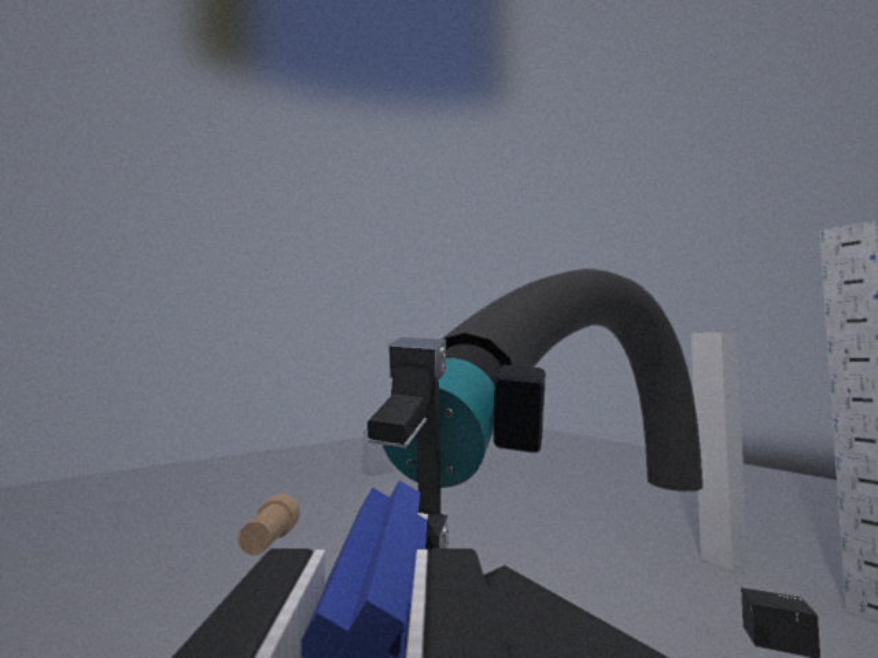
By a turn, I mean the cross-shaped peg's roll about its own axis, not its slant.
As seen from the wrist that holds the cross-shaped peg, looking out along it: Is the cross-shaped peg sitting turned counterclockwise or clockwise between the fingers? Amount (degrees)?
Clockwise, 31°
